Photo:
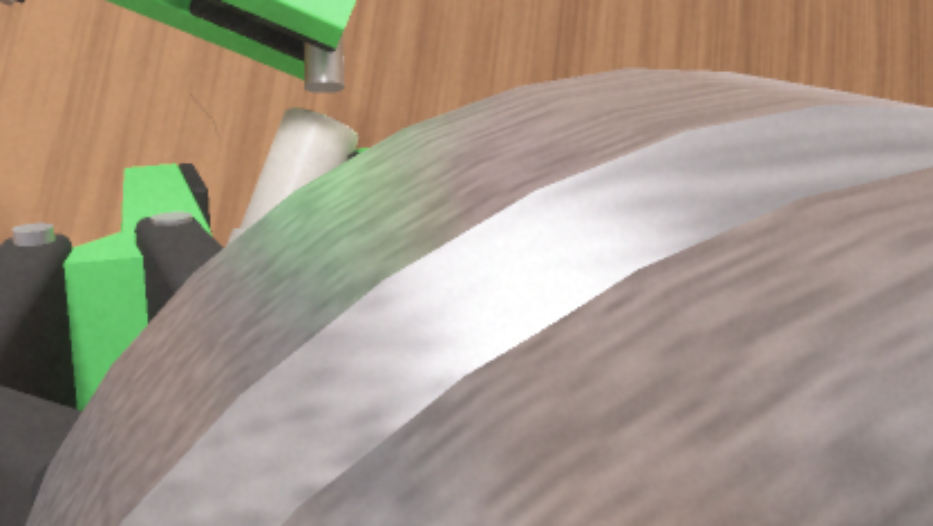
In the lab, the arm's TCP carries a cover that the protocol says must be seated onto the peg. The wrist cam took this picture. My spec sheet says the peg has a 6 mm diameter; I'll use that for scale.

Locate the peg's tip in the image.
(324, 87)

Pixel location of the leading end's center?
(322, 123)

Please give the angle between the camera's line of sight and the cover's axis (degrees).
77°

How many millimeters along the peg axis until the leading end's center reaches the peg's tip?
2 mm

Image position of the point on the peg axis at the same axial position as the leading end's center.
(324, 102)

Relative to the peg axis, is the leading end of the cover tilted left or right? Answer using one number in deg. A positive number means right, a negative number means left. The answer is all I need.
21

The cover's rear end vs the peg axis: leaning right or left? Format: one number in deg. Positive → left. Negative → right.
21

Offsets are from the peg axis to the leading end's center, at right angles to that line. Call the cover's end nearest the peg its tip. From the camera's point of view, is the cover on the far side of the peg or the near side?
The far side

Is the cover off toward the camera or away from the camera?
away from the camera

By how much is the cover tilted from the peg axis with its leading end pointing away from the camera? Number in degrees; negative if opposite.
-1

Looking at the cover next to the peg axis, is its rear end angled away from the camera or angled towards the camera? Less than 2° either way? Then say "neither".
neither
